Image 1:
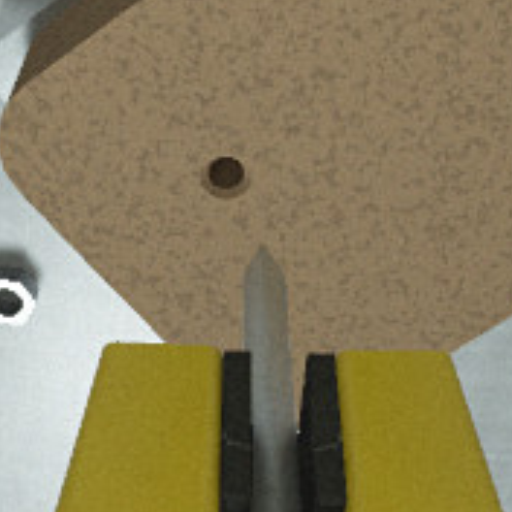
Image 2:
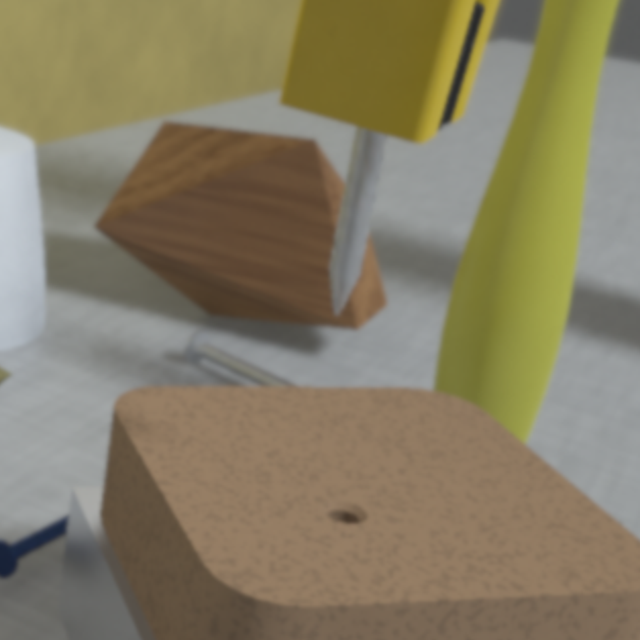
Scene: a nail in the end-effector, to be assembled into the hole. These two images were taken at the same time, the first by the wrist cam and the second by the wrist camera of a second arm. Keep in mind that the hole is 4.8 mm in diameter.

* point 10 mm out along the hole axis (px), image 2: (356, 450)
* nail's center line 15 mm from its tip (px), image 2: (355, 212)
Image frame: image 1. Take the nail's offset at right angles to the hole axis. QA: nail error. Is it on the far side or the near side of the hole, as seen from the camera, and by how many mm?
Near side, 7 mm
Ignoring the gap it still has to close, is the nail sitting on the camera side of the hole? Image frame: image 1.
Yes
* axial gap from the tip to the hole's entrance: 28 mm
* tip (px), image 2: (336, 314)
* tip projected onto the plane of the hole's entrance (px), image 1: (256, 127)
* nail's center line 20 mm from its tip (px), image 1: (267, 362)
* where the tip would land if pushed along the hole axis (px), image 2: (303, 488)
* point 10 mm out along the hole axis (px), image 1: (226, 216)
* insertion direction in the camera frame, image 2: [-0.12, 0.93, 0.35]
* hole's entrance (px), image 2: (344, 512)
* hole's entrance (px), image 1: (226, 176)
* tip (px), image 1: (262, 245)
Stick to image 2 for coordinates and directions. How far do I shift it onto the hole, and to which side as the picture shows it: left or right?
6 mm to the right
